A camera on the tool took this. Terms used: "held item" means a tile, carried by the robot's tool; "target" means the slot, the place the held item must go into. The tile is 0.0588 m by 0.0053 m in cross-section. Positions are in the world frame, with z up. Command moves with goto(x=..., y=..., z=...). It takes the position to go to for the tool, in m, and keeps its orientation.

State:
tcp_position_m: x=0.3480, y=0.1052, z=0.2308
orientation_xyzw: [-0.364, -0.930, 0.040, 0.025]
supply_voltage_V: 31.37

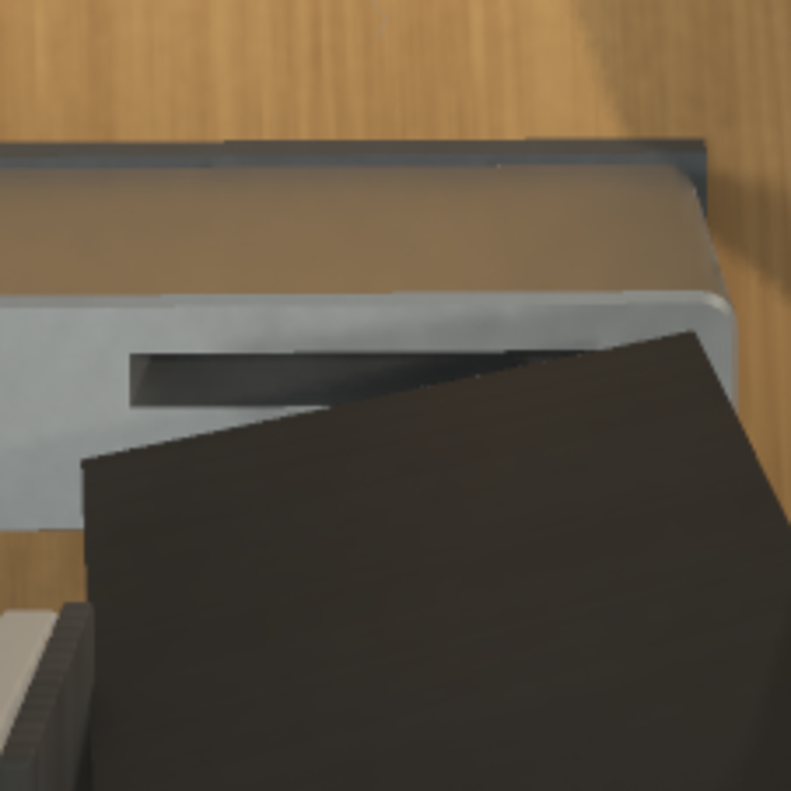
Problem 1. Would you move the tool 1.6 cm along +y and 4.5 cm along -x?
goto(x=0.3030, y=0.1212, z=0.2308)
